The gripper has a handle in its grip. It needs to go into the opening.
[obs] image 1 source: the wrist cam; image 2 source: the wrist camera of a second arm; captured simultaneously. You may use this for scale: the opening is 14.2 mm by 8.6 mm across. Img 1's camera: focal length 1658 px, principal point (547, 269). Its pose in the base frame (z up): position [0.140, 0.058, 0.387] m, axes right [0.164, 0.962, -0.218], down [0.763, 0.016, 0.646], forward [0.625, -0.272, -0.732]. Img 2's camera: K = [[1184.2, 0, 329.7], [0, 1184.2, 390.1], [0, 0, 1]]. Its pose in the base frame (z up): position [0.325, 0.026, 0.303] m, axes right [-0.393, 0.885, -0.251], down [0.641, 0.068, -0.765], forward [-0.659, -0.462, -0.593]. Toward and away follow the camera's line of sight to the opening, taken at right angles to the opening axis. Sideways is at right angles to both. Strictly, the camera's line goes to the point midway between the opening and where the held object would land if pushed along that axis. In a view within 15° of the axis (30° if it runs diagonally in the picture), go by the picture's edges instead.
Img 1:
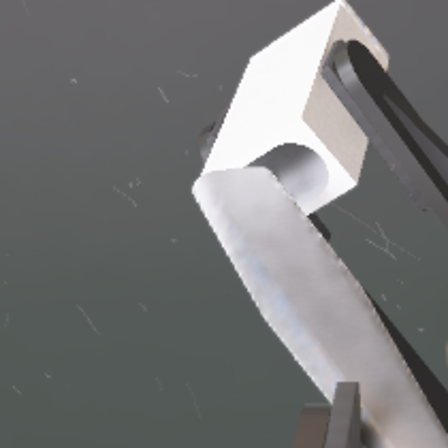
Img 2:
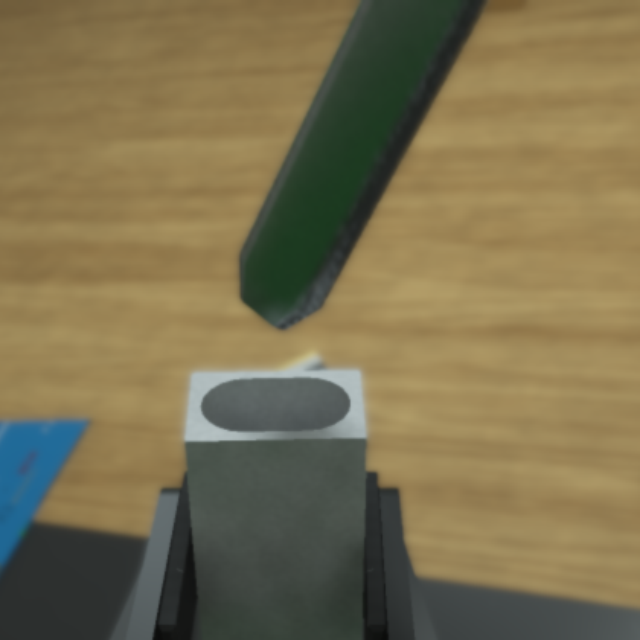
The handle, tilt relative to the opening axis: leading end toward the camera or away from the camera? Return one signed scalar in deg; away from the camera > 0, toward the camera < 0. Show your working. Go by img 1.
Leading end at (229, 178)
50 mm back along its center line: (318, 309)
If it were straight, that would be at (128, 433)
The difference has a component of 148.6 px toward the camera
At about 8.67 px/mm, that's 148.6 / 8.67 = 17.1 mm
Its back end leans asin(17.1 / 50) = 20° that way, so its leading end points away from the camera
Answer: +20
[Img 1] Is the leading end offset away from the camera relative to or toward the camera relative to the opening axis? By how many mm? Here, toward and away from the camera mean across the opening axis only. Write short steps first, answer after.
Img 1: leading end at (229, 178), opening at (276, 184)
Img 2: leading end at (264, 311), opening at (275, 403)
Let g be the gap along the axis, d the offset away from img 1's camera, and s the offset to the right in img 1
s ≈ -5.6 mm
In img 1 it looks 1.1 mm out along the axis: 0.51 g + 0.86 d + 0.02 s = 1.1
In img 2 it looks 8.8 mm out along the axis: 0.81 g - 0.31 d - 0.5 s = 8.8
Solving: g = 6.5 mm, d = -2.4 mm
Answer: Toward, 2.4 mm
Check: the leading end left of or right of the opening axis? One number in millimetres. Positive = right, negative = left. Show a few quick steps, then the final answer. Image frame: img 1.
Leading end at (229, 178), opening at (276, 184)
Gap along the axis ≈ 6.6 mm
Pushed straight in, it lands at (239, 153)
Its miss has a component of 45.8 px left
Scale that way ≈ 8.26 px/mm
Offset = 45.8 / 8.26 = 5.5 mm
Answer: -5.5
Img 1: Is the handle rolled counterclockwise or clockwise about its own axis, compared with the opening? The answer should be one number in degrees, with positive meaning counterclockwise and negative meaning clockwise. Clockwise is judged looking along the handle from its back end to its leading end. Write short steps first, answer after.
Across its leading end, its midline runs from (205, 181) to (253, 175)
Matched to the opening, that would run from (210, 194) to (248, 162)
So it's rolled about 35° clockwise
Answer: -35
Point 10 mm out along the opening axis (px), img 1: (262, 225)
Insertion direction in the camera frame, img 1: [0.03, -0.52, 0.85]
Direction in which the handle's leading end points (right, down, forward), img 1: [-0.34, -0.29, 0.90]
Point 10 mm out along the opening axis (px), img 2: (273, 314)
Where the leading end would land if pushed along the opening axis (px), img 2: (266, 368)
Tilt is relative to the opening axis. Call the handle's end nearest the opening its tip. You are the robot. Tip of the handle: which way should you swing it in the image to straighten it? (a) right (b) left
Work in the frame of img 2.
a
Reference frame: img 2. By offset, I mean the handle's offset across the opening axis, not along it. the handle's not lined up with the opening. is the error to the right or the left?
to the left
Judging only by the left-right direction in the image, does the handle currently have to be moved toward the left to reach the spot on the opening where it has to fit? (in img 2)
No
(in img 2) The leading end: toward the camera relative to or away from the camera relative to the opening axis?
Away
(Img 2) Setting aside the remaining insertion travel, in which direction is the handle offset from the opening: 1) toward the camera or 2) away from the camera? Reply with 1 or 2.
2
